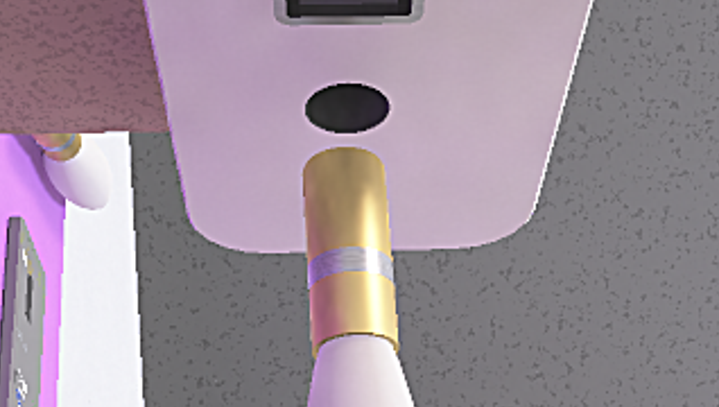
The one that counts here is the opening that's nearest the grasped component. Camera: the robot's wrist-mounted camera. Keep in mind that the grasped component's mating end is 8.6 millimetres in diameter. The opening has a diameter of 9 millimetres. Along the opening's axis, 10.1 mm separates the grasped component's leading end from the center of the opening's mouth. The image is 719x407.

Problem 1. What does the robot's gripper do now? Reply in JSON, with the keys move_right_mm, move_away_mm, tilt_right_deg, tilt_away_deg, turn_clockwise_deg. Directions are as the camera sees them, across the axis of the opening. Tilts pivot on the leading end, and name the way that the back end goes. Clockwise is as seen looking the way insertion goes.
{"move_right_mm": 0.7, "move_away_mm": 4.0, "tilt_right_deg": -1, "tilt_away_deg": 0, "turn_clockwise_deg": 0}
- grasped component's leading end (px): (343, 169)
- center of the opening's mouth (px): (347, 109)
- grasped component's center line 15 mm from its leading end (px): (352, 298)
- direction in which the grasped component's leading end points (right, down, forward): [-0.07, -0.94, 0.32]
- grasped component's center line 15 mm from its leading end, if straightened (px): (349, 298)
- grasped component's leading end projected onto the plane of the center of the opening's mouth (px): (339, 87)
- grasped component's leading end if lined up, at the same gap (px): (351, 189)
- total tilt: 1.1 degrees
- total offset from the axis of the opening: 4.1 mm
